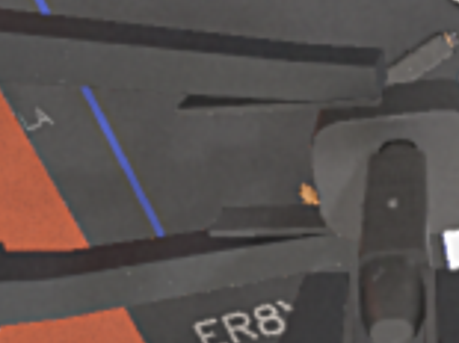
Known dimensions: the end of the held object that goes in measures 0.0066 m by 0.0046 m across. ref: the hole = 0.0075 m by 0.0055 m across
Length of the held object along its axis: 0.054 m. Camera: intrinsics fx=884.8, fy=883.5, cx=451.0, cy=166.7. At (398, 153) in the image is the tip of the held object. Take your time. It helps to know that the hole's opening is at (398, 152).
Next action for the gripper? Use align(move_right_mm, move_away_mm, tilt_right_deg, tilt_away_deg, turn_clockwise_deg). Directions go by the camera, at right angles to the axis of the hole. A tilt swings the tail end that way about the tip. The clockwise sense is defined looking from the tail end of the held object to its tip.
align(0.0, 0.0, 0, 0, 0)
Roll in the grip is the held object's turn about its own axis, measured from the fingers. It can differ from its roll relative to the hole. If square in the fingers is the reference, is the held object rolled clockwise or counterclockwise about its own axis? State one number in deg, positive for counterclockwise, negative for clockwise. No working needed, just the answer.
5
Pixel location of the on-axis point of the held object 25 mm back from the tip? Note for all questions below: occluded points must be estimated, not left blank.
(396, 222)
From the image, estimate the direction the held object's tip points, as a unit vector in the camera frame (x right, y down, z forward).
[-0.04, -0.48, 0.88]
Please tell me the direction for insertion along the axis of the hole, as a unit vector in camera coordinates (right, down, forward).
[-0.04, -0.48, 0.88]
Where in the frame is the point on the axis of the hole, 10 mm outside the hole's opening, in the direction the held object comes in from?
(397, 177)
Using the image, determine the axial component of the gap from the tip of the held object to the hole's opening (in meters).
0.0004
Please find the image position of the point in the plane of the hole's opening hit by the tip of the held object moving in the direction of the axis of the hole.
(398, 152)
